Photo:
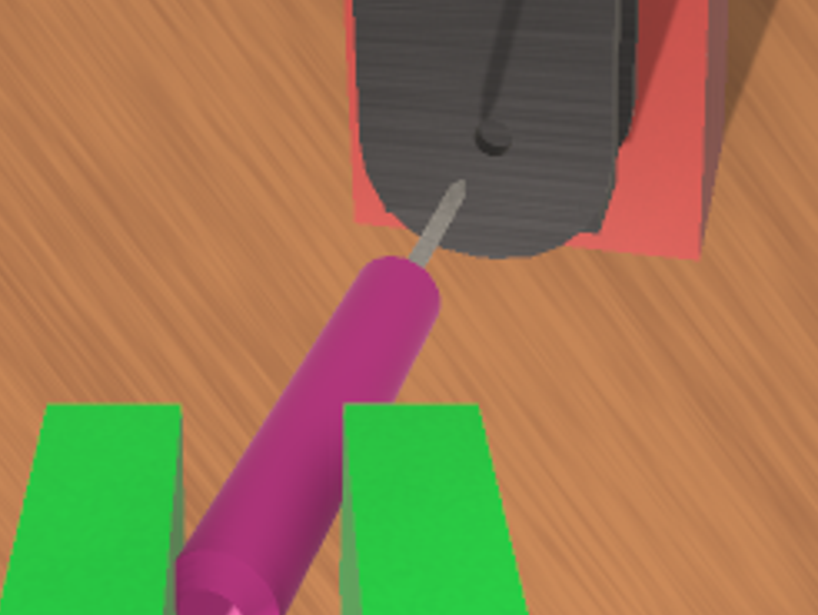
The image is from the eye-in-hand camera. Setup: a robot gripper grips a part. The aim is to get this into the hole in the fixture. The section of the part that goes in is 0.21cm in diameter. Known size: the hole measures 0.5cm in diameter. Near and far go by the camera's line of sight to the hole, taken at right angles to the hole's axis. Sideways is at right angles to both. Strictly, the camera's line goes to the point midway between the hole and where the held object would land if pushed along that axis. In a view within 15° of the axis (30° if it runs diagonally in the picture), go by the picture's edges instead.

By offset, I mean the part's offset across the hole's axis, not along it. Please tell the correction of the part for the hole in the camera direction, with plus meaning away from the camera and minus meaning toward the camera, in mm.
-5.3 mm
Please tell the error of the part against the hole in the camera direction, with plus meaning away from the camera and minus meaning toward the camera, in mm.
+5.3 mm
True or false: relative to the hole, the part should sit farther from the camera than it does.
False
